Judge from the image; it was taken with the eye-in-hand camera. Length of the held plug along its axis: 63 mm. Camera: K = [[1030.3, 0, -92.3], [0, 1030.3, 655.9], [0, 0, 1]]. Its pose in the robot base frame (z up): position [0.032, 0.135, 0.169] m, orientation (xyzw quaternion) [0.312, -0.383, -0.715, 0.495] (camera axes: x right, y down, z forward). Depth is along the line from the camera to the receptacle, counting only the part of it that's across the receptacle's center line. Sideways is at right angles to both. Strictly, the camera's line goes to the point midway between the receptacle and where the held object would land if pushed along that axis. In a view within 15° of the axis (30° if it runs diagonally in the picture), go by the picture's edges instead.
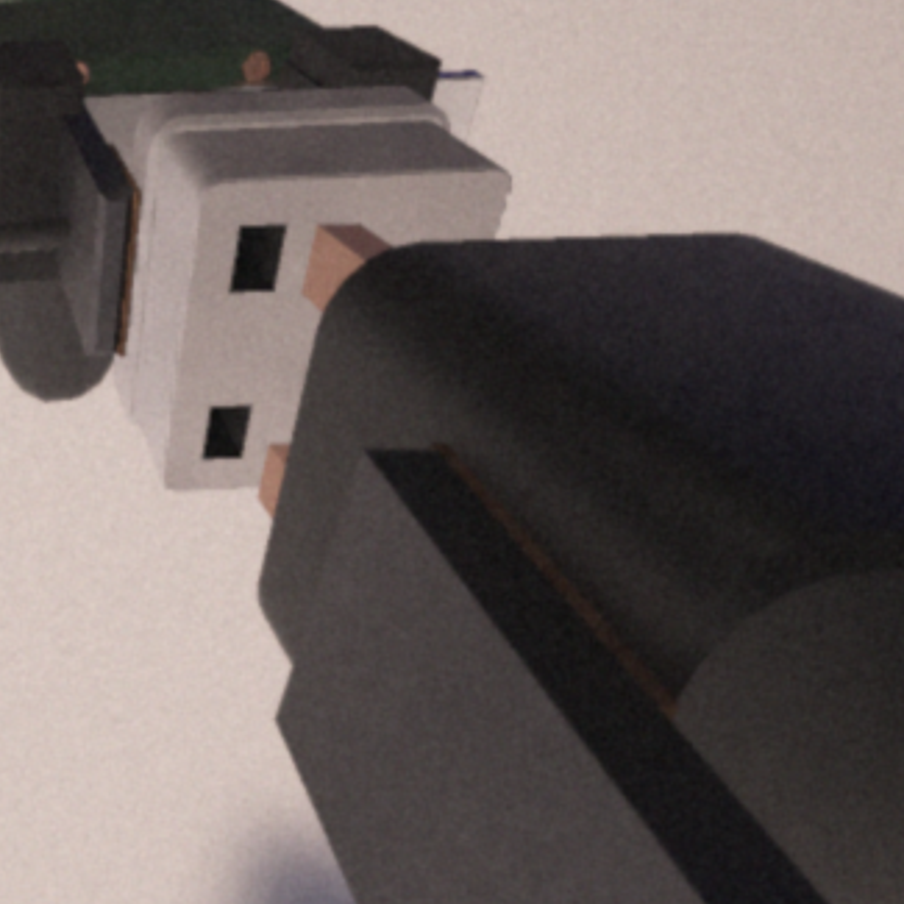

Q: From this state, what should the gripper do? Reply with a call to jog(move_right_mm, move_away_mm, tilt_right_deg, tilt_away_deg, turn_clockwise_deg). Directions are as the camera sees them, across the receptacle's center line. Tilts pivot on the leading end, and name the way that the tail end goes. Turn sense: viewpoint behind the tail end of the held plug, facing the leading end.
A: jog(-4.6, 5.6, -4, 0, -2)
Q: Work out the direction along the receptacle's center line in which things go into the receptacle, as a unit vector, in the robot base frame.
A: [-0.93, 0.33, -0.17]
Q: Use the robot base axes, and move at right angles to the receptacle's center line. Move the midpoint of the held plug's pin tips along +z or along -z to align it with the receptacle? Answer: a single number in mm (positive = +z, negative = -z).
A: 7
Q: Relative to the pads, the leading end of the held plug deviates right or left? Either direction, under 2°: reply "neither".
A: neither
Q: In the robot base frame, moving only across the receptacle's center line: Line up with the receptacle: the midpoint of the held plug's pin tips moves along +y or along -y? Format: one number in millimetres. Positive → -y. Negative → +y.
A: 1
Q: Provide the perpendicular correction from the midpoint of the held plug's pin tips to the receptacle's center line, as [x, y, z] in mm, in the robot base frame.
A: [-1.5, -0.8, 7.0]
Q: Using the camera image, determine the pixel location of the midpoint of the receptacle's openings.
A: (320, 347)
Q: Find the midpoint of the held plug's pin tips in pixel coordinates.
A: (395, 366)
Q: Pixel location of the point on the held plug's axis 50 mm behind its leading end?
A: (735, 677)
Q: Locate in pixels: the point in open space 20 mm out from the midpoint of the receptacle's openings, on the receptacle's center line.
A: (378, 427)
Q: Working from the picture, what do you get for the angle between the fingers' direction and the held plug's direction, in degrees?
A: 2.8°
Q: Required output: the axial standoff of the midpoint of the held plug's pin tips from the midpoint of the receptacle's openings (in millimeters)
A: 21 mm
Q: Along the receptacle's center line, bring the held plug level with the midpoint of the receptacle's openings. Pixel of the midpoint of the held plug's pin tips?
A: (330, 288)
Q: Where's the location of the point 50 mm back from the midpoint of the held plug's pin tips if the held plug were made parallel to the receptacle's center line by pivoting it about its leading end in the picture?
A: (680, 708)
